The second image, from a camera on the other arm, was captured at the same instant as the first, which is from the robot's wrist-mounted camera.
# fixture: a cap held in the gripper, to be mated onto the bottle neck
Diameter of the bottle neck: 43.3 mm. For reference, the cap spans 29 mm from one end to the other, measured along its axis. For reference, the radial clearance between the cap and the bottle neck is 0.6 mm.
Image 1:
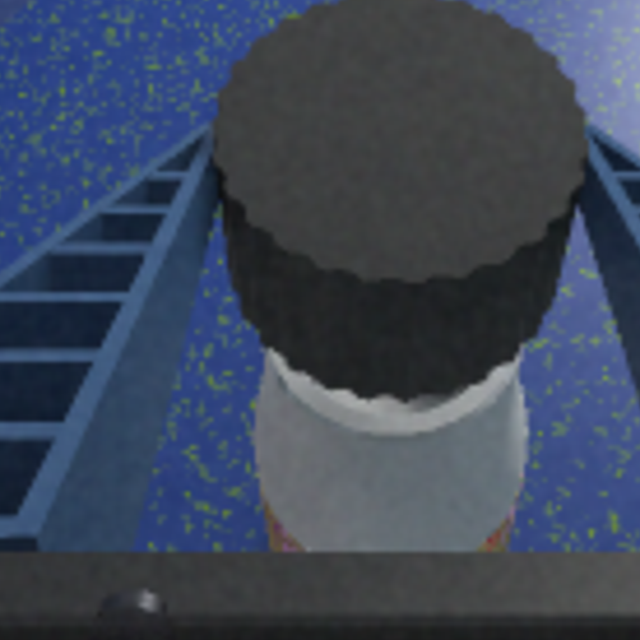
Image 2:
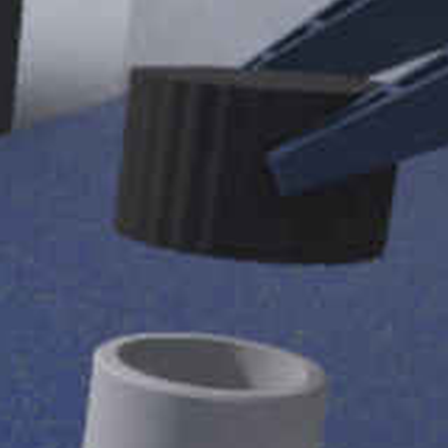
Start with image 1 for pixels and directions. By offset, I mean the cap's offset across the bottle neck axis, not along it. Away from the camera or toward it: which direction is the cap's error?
Toward the camera.
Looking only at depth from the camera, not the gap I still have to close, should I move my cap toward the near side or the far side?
Toward the far side.
